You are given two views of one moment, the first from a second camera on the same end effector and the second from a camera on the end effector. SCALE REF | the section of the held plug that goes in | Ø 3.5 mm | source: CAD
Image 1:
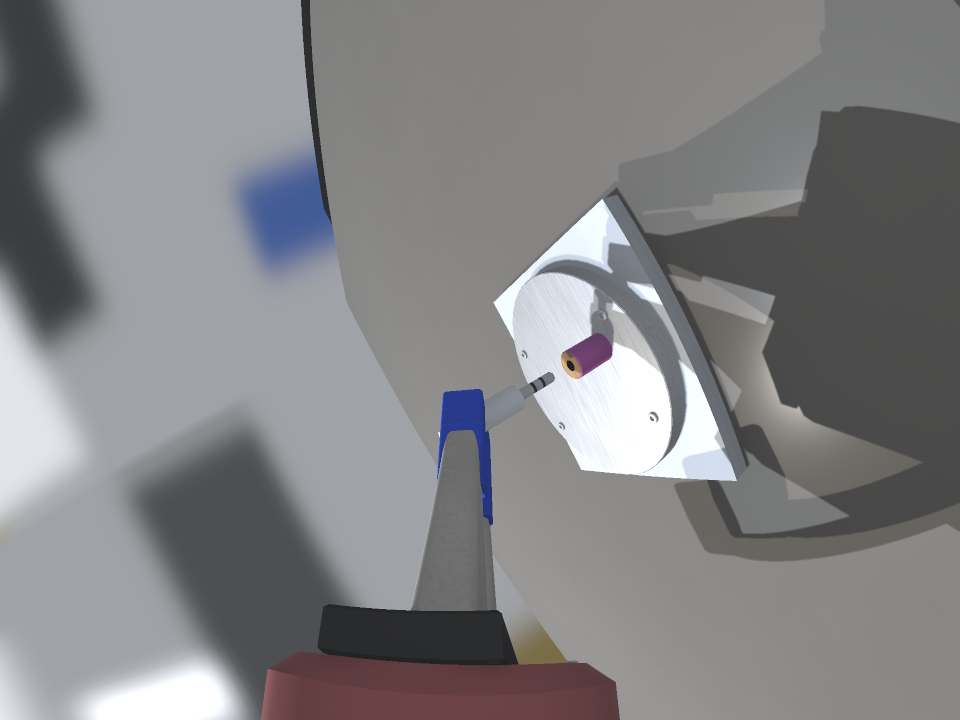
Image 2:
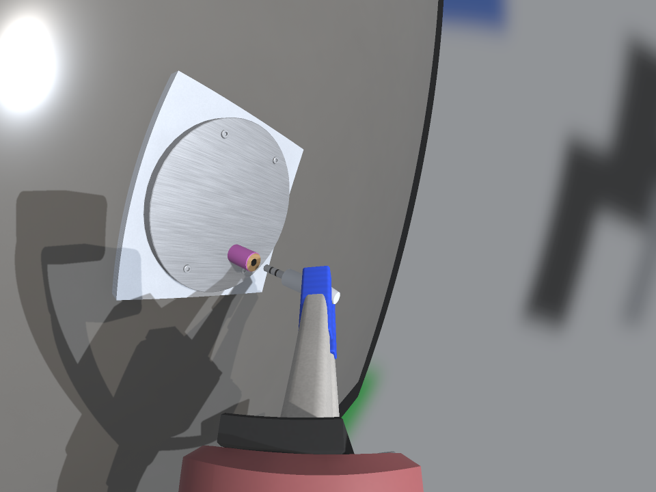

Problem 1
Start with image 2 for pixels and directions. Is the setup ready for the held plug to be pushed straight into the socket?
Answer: Yes. It's lined up and straight, so guide it straight in.
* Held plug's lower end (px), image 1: [552, 376]
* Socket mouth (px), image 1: [570, 365]
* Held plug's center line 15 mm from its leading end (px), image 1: [514, 398]
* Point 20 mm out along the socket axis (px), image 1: [522, 394]
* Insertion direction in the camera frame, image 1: [0.83, -0.43, 0.35]
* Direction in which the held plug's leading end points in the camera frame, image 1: [0.83, -0.44, 0.35]
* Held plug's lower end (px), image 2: [265, 267]
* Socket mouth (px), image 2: [253, 262]
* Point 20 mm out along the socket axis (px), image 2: [283, 276]
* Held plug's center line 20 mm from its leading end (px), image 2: [297, 281]
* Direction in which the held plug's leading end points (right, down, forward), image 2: [-0.84, -0.27, 0.47]
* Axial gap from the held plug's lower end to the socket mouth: 7.9 mm
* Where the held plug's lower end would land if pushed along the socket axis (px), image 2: [254, 262]
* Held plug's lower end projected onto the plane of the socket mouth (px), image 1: [570, 365]
